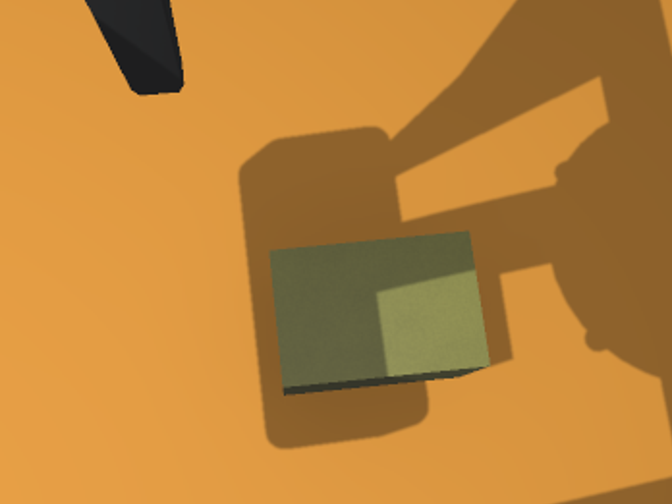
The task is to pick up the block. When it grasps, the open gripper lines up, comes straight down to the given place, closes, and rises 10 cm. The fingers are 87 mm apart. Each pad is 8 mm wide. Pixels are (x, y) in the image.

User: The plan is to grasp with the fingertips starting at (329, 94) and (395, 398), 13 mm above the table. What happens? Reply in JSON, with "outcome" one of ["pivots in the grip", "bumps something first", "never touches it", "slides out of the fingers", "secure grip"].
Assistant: {"outcome": "secure grip"}
